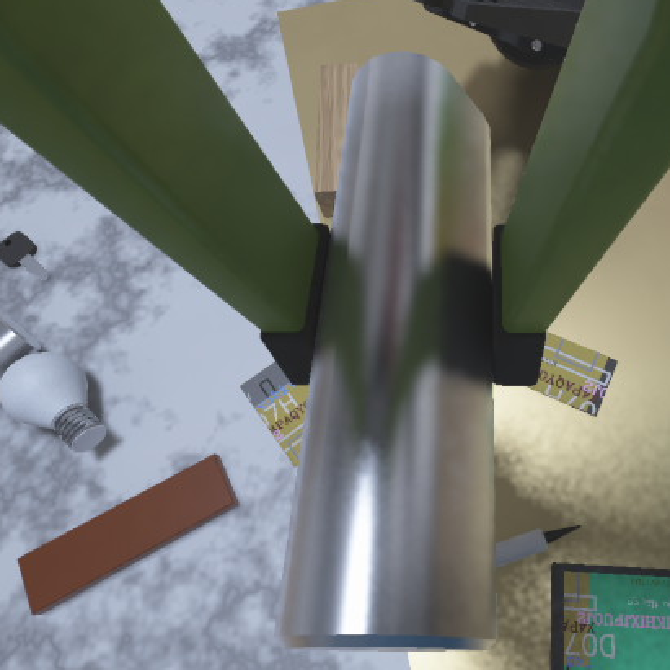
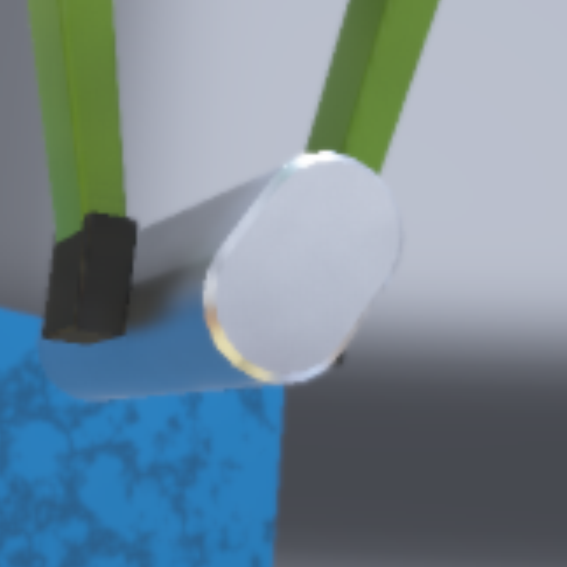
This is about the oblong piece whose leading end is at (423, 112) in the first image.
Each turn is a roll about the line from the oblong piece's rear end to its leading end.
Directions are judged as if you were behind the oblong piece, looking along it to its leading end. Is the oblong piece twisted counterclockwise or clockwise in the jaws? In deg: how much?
counterclockwise, 31°
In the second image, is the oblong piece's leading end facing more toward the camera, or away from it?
toward
